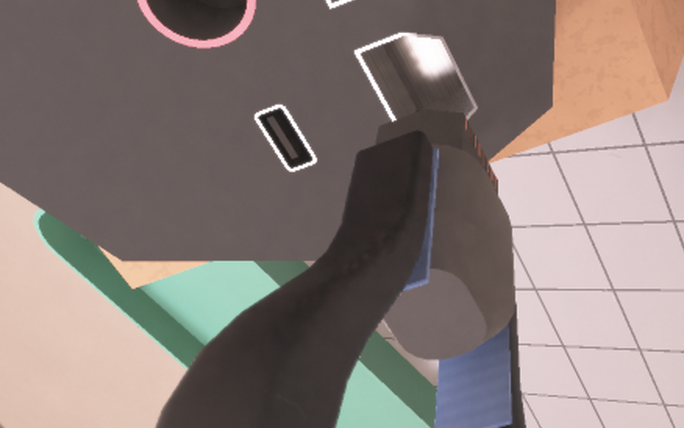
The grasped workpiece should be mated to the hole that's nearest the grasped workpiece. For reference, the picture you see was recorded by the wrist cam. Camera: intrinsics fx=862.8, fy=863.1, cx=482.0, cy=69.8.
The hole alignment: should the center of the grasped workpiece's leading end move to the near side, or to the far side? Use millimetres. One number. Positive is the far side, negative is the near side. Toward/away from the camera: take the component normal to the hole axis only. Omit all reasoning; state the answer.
-6.4

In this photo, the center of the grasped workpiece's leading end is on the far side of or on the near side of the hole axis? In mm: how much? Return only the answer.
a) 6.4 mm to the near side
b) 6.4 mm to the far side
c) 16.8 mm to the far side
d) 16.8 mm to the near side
b
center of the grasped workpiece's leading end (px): [443, 159]
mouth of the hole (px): [421, 87]
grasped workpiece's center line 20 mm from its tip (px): [438, 236]
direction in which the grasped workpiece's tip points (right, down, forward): [0.00, -0.47, 0.88]
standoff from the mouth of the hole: 12.5 mm
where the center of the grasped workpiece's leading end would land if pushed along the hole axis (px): [446, 121]
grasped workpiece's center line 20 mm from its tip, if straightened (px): [437, 235]
